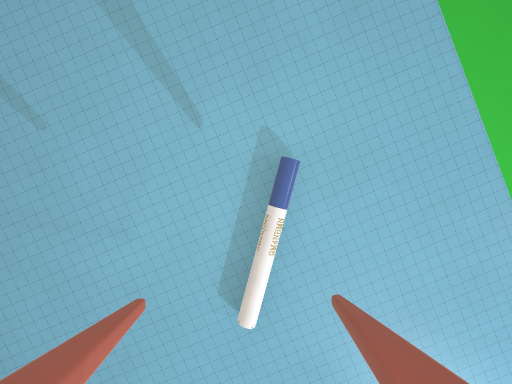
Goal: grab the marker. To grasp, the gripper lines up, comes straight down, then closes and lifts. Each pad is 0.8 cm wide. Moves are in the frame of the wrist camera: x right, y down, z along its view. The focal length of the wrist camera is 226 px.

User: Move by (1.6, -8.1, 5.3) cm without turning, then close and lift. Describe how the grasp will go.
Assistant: It's held firmly, and lifts cleanly.

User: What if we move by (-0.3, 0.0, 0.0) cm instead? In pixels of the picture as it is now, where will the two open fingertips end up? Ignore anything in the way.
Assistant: (139, 304) and (325, 300)

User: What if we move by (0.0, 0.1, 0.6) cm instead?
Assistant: (149, 301) and (328, 298)
